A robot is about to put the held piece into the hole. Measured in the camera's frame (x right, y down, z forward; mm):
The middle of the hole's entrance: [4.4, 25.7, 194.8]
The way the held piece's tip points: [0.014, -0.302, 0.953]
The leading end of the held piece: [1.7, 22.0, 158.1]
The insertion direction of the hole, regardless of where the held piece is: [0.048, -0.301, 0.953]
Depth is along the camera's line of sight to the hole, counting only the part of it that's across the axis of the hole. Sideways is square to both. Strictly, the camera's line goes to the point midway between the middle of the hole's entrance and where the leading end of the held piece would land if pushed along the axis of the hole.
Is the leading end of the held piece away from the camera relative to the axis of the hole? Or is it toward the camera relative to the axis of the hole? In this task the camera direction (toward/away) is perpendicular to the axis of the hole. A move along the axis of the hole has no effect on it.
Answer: toward
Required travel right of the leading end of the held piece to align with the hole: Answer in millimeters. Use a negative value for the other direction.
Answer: 2.0
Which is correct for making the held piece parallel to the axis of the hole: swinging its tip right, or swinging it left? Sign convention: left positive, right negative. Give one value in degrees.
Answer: -2
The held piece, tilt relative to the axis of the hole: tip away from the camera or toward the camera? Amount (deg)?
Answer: 0°
